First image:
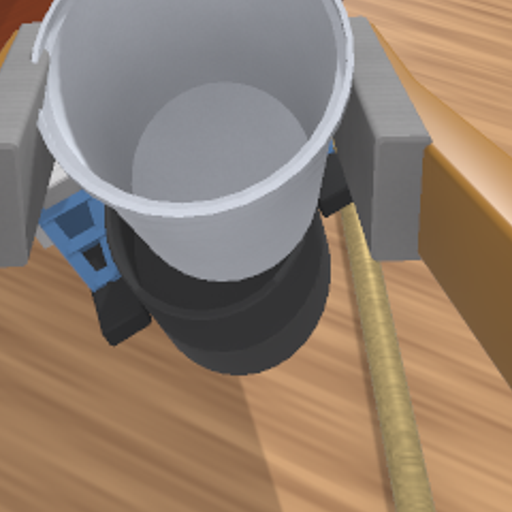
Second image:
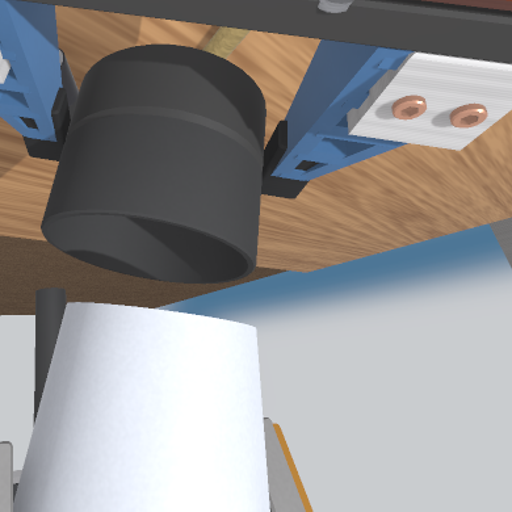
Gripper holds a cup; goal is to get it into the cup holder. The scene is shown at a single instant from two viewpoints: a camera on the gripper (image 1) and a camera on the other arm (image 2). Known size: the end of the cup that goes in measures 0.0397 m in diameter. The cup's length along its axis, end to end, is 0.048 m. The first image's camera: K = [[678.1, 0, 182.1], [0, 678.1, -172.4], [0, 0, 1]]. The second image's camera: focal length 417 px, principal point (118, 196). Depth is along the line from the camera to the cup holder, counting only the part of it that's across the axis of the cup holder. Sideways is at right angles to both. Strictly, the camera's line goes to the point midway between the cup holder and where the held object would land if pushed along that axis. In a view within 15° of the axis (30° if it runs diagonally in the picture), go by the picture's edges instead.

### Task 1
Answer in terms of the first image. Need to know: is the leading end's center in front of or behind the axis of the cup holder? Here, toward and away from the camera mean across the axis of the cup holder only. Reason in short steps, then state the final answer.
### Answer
The first image: leading end at (222, 170), cup holder at (205, 193)
The second image: leading end at (158, 316), cup holder at (144, 254)
Let g be the gap along the axis, d the offset away from the first image's camera, and s the offset to the right in the first image
s ≈ 5.3 mm
In the first image it looks 2.1 mm out along the axis: 0.45 g + 0.89 d - 0.03 s = 2.1
In the second image it looks 12.5 mm out along the axis: 0.96 g - 0.27 d = 12.5
Solving: g = 12.0 mm, d = -3.5 mm
So: In front
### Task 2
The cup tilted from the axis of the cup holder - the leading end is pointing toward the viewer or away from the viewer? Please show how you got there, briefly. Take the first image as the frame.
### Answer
Leading end at (222, 170)
30 mm back along its center line: (202, 98)
If it were straight, that would be at (188, 92)
The difference has a component of 11.5 px toward the viewer
At about 4.98 px/mm, that's 11.5 / 4.98 = 2.3 mm
Its back end leans asin(2.3 / 30) = 4° that way, so its leading end points away from the viewer
So: Away
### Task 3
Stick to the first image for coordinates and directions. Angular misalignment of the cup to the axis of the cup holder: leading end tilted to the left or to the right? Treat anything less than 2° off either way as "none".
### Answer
Left
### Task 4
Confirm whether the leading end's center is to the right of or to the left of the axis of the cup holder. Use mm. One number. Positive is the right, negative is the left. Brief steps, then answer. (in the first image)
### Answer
Leading end at (222, 170), cup holder at (205, 193)
Gap along the axis ≈ 12.0 mm
Pushed straight in, it lands at (233, 195)
Its miss has a component of 24.9 px to the right
Scale that way ≈ 4.67 px/mm
Offset = 24.9 / 4.67 = 5.3 mm
So: 5.3
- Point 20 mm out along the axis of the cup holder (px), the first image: (183, 149)
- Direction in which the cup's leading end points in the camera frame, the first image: [0.15, 0.75, 0.64]
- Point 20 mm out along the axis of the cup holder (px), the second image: (127, 350)
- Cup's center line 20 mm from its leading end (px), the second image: (148, 420)
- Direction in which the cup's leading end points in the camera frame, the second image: [0.13, -0.94, 0.32]
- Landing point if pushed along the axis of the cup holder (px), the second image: (167, 263)
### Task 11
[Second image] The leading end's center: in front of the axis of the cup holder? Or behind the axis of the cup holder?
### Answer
Behind
